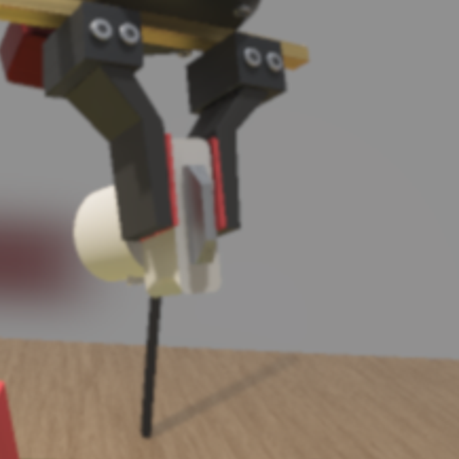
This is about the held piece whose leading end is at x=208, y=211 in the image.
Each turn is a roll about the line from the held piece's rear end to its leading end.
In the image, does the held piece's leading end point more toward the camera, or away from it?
toward
